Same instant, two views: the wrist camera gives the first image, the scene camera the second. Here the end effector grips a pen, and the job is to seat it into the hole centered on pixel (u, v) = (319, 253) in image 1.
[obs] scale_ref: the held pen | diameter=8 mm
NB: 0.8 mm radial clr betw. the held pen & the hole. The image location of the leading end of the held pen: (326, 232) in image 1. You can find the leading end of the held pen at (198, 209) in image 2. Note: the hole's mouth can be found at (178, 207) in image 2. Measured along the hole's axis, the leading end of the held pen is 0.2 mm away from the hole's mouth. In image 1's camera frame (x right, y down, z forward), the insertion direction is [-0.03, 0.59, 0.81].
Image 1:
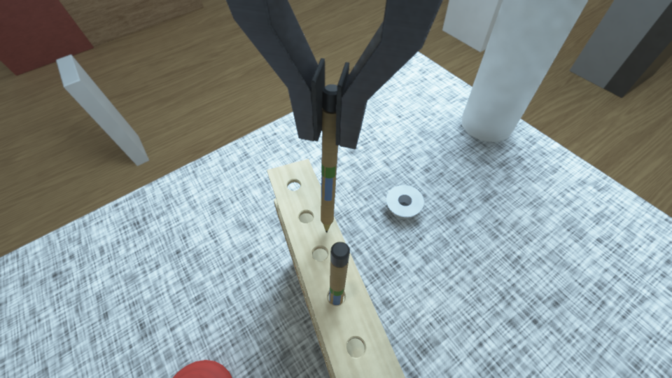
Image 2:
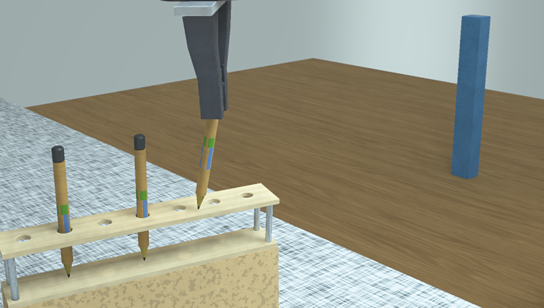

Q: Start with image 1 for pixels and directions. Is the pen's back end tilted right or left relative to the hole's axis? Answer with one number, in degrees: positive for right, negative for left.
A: 1
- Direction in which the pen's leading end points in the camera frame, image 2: [-0.18, 0.91, 0.37]
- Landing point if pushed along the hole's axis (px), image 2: (198, 209)
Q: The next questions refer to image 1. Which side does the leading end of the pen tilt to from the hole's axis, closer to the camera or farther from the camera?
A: Closer
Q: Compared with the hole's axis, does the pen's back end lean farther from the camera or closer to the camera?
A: Farther
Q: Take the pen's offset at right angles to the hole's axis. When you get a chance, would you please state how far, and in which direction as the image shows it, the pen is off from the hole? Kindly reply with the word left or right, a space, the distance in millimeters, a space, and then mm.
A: right 4 mm
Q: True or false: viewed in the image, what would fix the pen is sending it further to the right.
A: False
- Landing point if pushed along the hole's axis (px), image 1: (326, 232)
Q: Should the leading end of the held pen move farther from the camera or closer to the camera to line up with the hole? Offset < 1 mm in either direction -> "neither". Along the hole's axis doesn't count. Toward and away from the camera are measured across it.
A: Closer
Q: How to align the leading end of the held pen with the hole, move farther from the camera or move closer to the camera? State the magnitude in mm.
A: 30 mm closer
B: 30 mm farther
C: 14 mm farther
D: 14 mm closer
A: D
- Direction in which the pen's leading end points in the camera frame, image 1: [-0.04, 0.70, 0.72]
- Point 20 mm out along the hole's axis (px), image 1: (319, 238)
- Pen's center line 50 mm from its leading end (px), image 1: (328, 174)
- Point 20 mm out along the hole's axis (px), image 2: (178, 183)
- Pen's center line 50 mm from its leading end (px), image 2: (208, 147)
